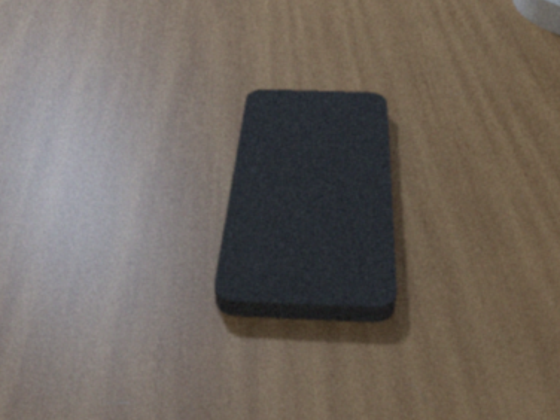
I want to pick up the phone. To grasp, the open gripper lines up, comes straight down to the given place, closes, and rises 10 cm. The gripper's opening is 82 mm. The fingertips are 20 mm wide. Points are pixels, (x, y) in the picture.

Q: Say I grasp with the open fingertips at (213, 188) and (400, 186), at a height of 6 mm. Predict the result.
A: It's held firmly, and lifts cleanly.
